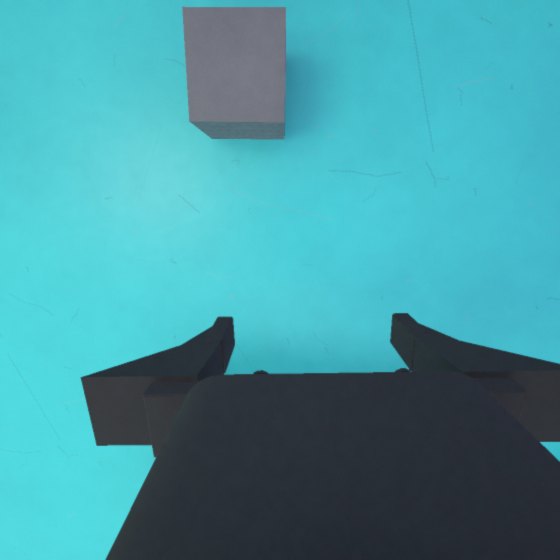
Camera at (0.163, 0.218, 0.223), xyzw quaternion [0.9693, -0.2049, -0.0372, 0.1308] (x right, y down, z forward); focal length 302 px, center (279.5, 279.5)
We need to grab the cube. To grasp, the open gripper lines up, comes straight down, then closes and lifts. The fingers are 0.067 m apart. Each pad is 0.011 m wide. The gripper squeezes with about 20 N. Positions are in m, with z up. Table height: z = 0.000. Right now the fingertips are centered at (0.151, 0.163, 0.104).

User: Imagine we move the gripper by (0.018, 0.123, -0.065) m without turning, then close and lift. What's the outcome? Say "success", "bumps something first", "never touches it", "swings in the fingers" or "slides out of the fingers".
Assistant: success

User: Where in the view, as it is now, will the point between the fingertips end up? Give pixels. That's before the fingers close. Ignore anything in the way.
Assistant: (245, 69)

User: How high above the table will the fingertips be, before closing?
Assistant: 0.039 m
